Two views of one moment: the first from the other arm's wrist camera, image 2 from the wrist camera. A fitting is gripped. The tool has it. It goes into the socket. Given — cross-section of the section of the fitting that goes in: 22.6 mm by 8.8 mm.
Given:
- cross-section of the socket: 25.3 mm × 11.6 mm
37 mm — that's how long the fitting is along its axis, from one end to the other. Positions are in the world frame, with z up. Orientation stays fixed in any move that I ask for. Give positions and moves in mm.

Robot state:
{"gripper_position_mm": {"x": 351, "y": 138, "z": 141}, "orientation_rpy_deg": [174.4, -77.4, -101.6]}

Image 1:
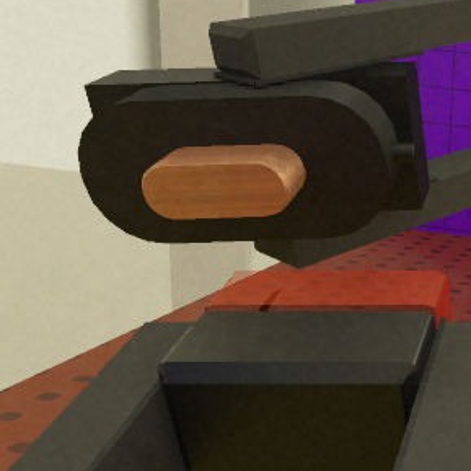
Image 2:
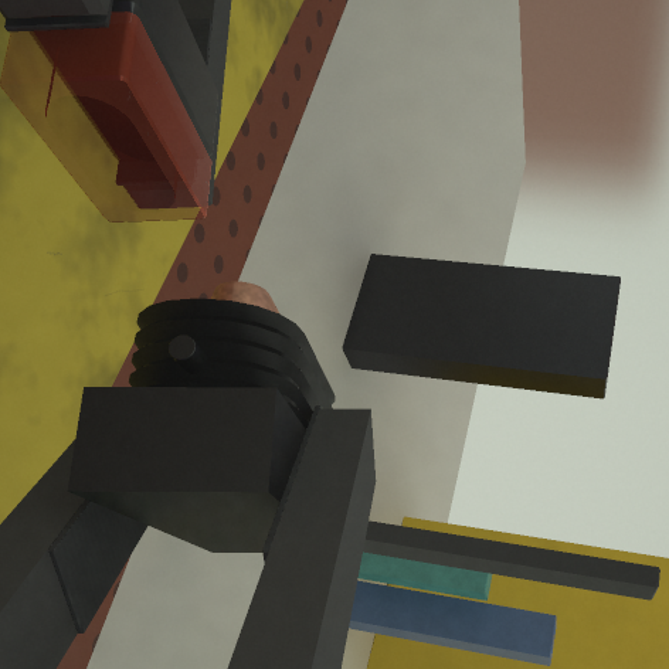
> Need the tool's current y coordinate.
138
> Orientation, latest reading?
[174.4, -77.4, -101.6]
